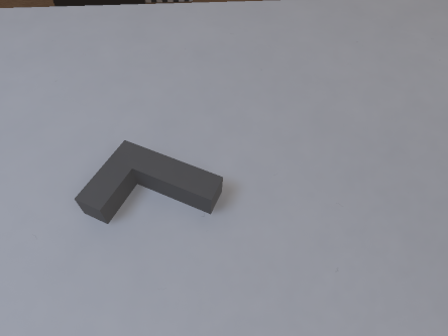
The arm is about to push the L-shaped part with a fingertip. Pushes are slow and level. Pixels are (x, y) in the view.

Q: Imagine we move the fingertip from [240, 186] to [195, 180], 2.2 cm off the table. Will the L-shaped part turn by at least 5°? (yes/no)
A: no
